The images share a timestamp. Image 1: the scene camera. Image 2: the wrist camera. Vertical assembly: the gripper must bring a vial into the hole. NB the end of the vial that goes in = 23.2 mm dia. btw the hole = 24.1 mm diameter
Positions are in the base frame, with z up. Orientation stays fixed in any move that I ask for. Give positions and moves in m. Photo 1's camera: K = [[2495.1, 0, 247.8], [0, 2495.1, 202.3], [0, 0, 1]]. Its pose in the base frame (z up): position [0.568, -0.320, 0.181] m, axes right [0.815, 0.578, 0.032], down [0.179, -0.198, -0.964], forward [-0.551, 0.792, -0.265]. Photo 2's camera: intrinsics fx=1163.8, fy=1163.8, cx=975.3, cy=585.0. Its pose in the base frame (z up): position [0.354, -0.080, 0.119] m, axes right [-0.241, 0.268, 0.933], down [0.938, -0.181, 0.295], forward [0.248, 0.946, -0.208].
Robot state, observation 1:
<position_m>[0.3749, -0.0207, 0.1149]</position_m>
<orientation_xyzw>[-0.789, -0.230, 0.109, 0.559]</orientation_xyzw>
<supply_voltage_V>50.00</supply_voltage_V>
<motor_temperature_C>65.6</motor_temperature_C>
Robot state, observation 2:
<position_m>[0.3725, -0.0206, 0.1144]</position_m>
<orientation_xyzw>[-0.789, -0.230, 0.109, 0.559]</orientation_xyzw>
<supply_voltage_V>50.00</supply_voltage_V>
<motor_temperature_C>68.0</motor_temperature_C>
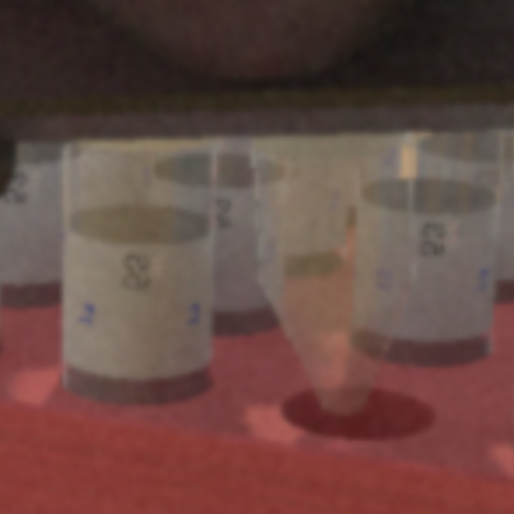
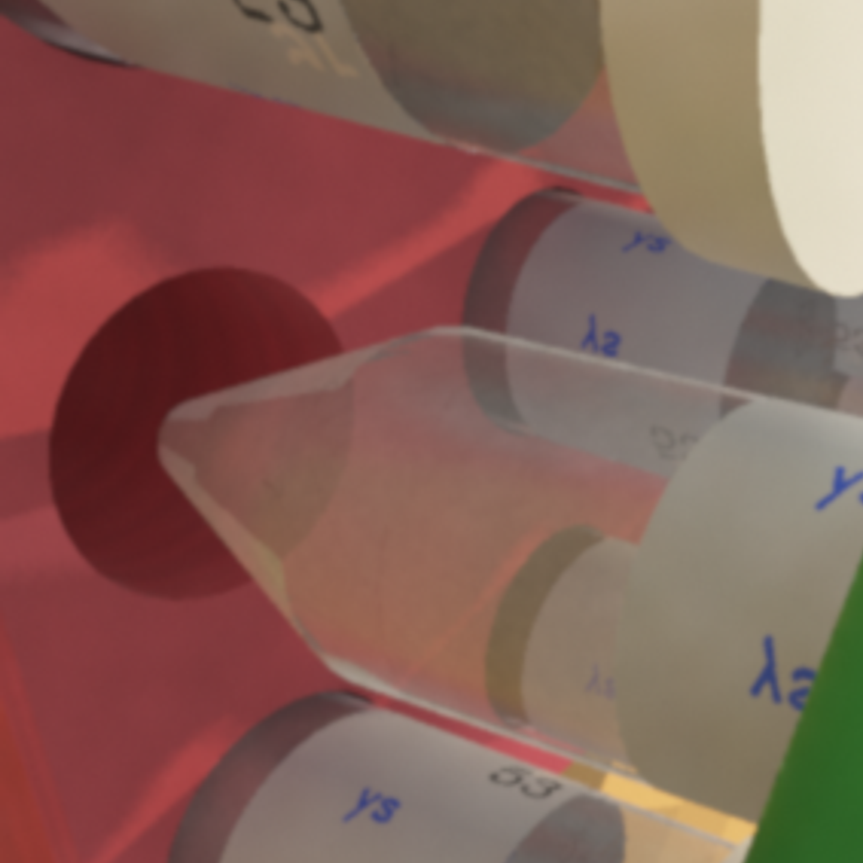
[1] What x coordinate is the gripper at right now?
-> 0.3725 m
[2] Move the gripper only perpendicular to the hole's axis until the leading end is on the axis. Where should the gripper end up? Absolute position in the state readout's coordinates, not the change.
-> [0.3729, -0.0174, 0.1144]
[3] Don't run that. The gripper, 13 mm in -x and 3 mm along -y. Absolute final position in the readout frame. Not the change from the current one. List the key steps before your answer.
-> Now at [0.3725, -0.0206, 0.1144]
Move by [-0.0130, -0.0030, 0.0000]
x: 0.3725 - 0.0130 = 0.3595
y: -0.0206 - 0.0030 = -0.0236
z: 0.1144 + 0.0000 = 0.1144
Answer: [0.3595, -0.0236, 0.1144]
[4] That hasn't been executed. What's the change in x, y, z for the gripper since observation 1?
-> [-0.0024, 0.0001, -0.0005]
